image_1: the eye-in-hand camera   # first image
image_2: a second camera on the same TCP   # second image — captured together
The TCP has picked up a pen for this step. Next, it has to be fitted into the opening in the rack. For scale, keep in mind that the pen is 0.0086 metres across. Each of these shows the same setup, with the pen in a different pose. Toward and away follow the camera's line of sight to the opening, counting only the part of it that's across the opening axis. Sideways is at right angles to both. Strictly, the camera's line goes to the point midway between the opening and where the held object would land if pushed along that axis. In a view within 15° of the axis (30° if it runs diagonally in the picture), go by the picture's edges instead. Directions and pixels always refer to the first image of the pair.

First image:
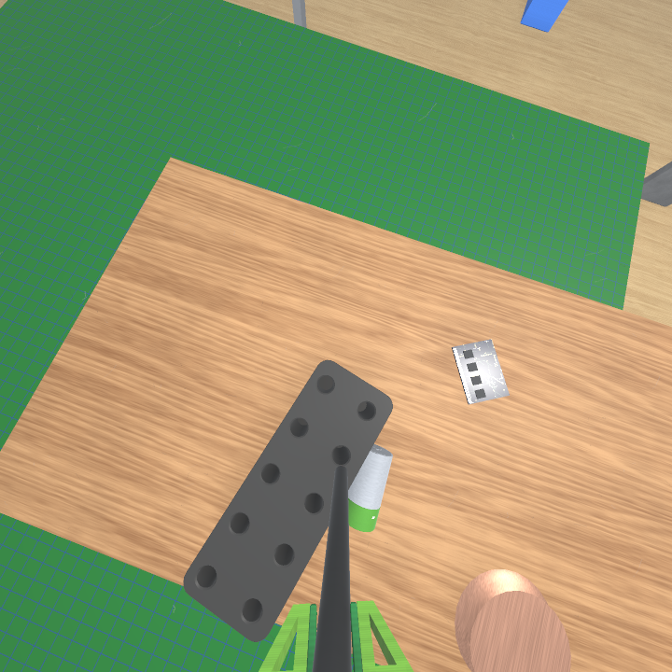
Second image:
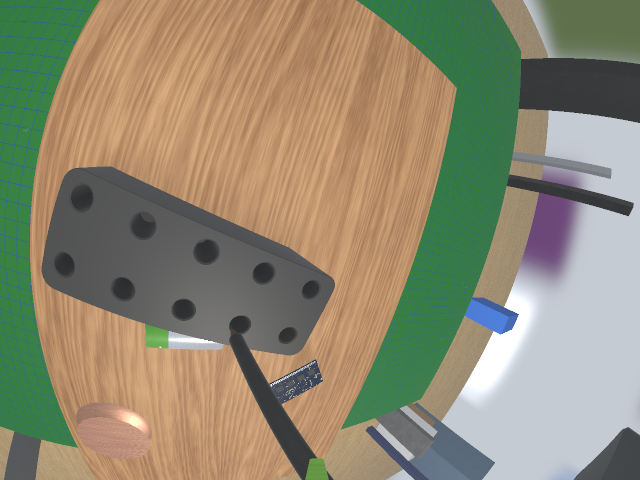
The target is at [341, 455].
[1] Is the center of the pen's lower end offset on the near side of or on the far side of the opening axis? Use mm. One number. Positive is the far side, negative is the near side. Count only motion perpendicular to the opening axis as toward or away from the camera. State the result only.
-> 6
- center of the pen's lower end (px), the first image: [341, 465]
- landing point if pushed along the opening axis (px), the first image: [341, 464]

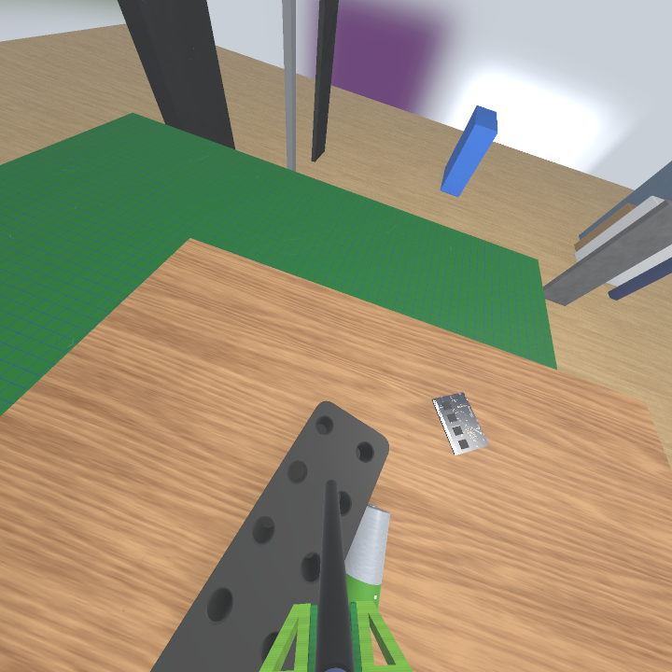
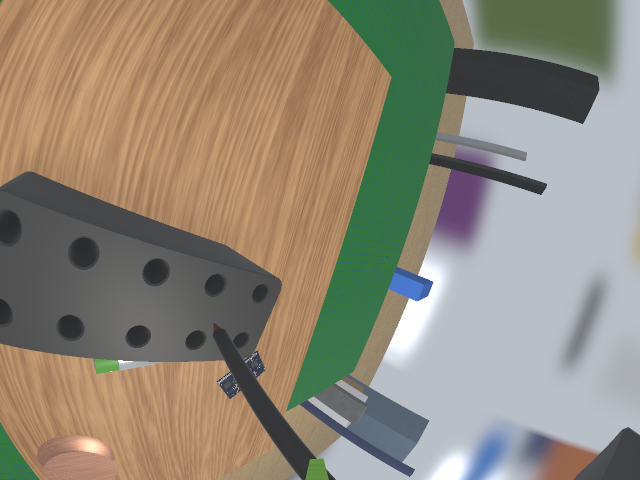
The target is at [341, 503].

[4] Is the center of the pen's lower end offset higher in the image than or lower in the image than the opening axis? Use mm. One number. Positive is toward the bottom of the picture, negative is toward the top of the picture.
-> -13
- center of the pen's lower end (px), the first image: [331, 480]
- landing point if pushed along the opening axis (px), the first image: [330, 480]

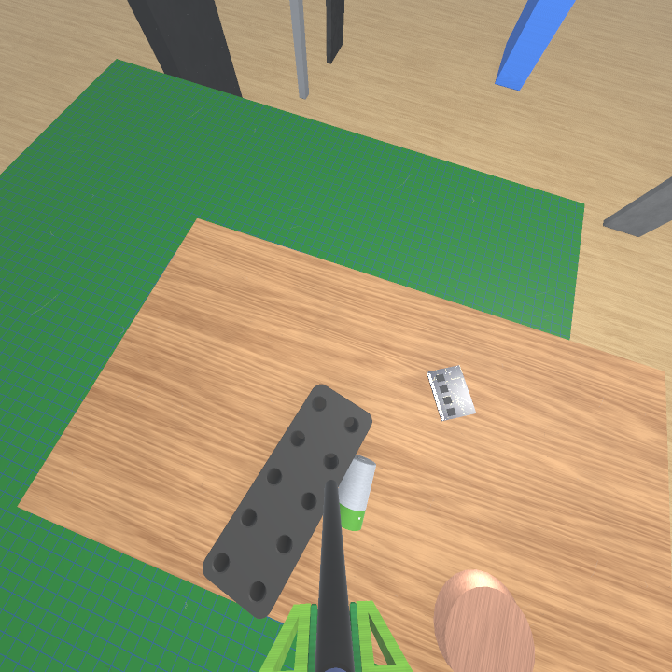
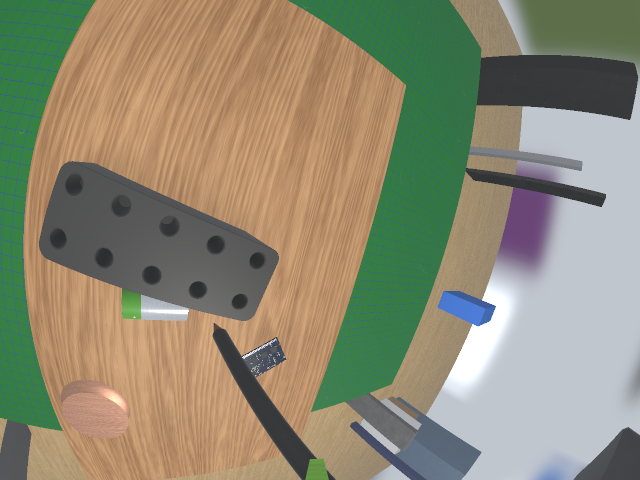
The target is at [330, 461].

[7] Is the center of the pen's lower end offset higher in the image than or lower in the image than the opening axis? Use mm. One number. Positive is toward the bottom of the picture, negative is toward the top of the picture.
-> 0
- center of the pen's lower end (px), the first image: [331, 480]
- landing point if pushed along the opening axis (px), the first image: [330, 461]

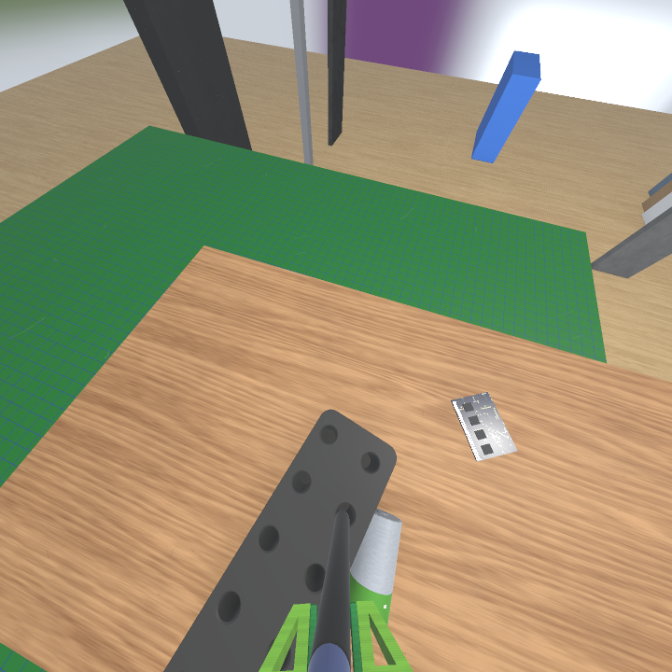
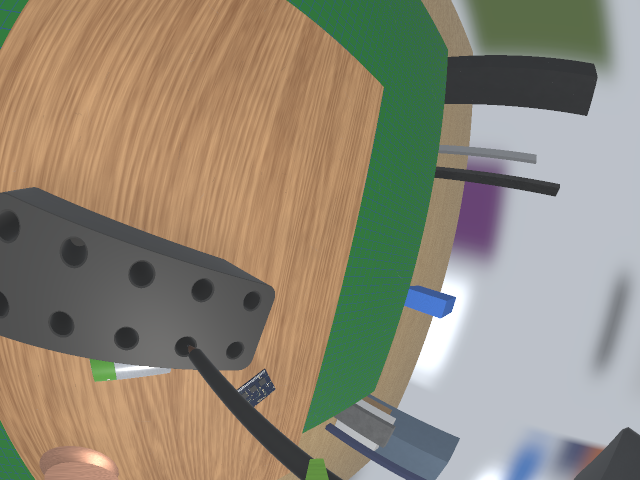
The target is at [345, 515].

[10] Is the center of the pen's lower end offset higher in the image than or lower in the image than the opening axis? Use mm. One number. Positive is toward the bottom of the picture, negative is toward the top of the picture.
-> -1
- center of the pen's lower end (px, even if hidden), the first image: [342, 513]
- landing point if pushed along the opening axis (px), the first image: [342, 512]

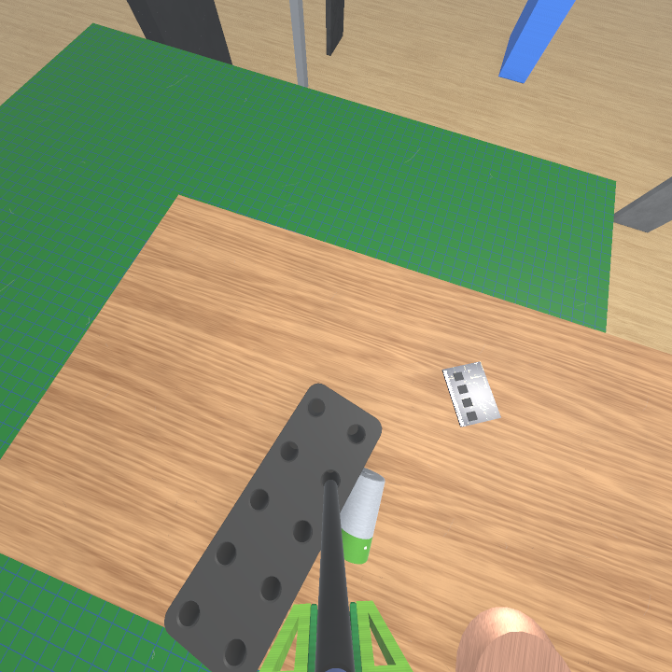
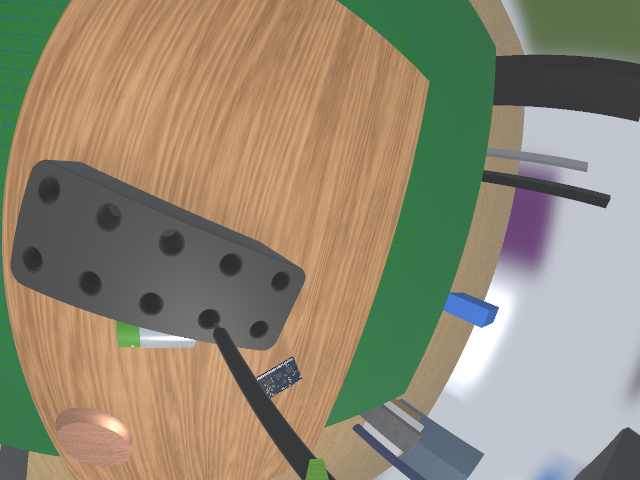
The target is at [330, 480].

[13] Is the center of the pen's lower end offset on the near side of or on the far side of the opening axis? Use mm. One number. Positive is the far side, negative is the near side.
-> -2
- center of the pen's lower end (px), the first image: [330, 480]
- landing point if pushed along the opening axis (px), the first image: [330, 477]

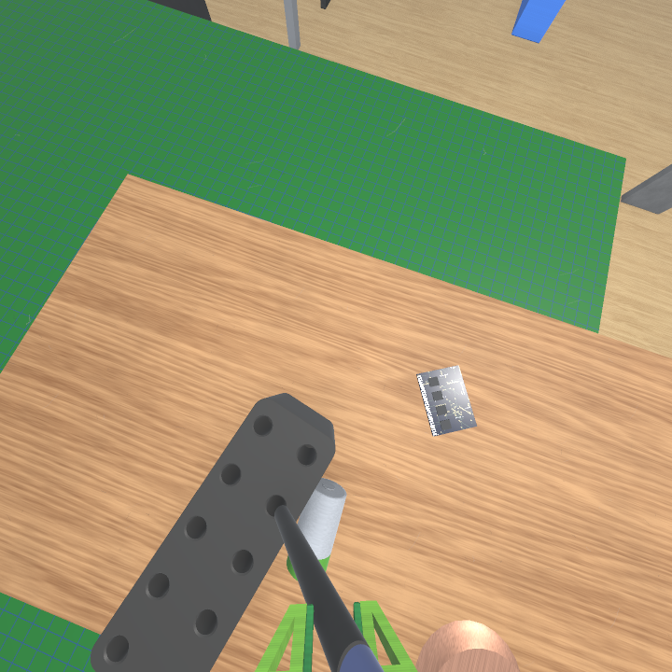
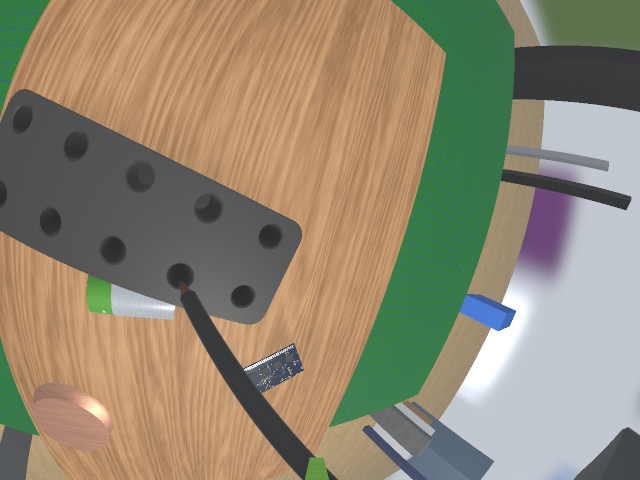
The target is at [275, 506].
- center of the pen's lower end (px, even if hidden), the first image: [278, 507]
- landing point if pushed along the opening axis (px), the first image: [279, 507]
